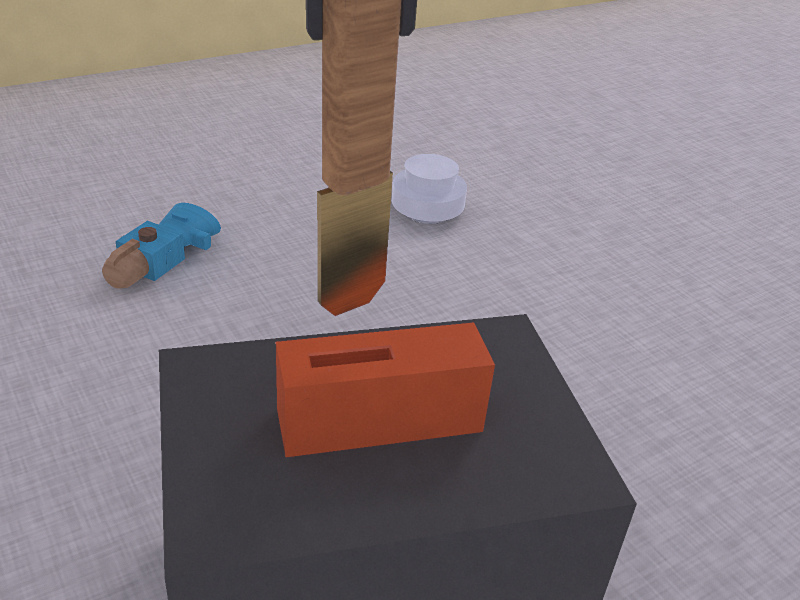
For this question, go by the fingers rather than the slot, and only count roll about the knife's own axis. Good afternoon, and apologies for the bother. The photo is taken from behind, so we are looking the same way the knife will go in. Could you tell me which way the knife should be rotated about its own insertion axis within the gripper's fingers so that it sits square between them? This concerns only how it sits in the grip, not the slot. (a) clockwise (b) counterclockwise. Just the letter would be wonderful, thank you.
a

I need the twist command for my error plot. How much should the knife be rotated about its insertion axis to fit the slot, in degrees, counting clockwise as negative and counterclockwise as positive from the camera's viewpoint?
-19°

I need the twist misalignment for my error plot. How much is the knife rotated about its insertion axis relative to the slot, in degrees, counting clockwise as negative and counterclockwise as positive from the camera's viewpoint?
19°

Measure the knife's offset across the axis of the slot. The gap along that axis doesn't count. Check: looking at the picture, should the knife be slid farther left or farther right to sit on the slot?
Farther right

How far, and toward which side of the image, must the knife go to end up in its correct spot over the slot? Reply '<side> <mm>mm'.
right 0.7mm

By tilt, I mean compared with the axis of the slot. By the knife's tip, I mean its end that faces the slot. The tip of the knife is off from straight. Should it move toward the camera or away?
toward

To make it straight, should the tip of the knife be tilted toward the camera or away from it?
The tip should be tilted 7° toward the camera.

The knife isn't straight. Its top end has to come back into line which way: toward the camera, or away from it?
away

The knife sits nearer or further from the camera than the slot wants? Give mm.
Further, 4.6 mm.

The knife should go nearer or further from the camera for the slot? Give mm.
Nearer, 4.6 mm.

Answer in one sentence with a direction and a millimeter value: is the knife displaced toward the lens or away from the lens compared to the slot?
It is displaced 4.6 mm away from the lens.
